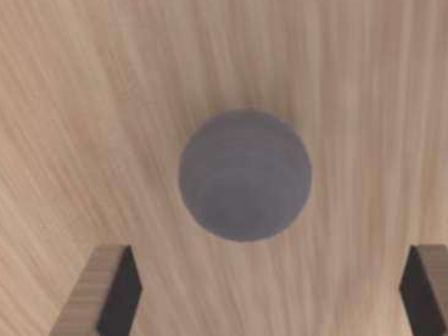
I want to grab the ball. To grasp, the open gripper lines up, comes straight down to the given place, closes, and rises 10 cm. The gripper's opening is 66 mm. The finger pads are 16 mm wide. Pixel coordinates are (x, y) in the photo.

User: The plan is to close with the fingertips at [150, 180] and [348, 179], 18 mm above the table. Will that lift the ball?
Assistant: Yes
